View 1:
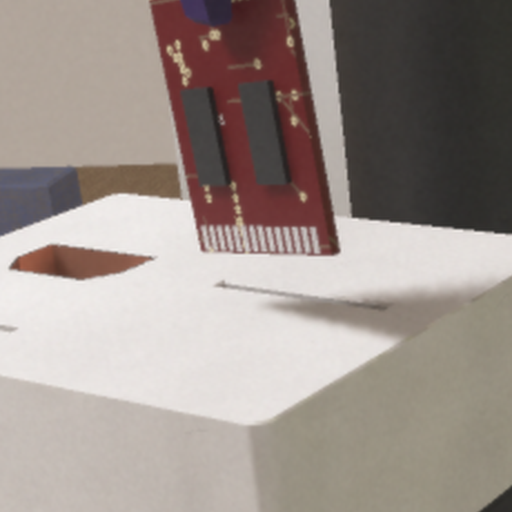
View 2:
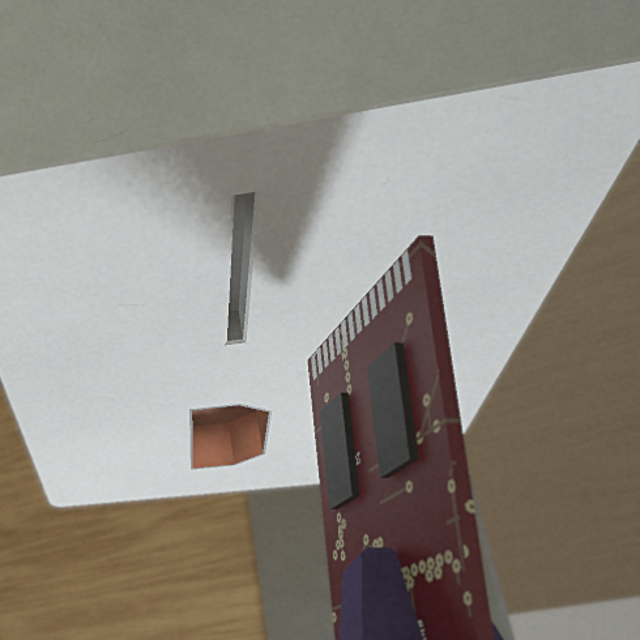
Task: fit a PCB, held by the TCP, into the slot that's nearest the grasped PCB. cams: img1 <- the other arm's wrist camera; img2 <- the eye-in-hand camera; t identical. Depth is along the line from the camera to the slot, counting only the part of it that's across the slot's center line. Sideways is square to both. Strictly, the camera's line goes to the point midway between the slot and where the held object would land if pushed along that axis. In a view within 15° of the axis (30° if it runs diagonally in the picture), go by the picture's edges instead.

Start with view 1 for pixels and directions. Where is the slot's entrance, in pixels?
[300, 294]
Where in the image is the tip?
[267, 253]
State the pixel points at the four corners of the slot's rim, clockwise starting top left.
[215, 285], [224, 280], [391, 304], [382, 309]
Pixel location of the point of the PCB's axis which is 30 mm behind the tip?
[225, 35]
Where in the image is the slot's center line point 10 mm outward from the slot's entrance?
[293, 230]
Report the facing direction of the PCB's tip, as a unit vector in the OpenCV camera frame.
[0.17, 0.94, 0.30]
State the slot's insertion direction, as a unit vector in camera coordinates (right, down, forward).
[0.08, 0.90, 0.42]
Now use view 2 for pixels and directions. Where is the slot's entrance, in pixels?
[239, 277]
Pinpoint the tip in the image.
[361, 305]
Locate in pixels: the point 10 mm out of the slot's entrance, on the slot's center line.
[249, 337]
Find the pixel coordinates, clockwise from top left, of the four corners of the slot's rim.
[235, 197], [255, 194], [243, 341], [227, 343]
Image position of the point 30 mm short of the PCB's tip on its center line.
[389, 539]
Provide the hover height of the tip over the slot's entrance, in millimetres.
10.9 mm
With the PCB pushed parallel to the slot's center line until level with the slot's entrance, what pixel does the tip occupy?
[345, 237]
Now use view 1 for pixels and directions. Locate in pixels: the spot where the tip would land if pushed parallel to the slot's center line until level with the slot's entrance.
[276, 326]
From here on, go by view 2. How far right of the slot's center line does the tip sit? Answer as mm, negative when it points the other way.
13.8
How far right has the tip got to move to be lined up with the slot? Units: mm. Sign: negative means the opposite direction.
-13.8
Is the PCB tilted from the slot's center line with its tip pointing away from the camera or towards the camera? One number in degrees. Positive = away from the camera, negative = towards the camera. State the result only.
-7
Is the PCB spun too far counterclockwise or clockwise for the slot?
Clockwise
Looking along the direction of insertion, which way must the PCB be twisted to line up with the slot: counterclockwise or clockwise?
counterclockwise
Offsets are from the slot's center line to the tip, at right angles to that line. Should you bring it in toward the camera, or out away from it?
Out away from it
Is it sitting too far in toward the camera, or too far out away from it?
Too far in toward the camera
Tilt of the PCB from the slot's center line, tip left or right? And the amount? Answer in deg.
right, 5°
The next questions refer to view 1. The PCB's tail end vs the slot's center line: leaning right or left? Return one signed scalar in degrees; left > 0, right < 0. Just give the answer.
4
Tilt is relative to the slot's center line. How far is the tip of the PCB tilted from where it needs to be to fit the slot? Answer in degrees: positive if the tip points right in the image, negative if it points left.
+4°
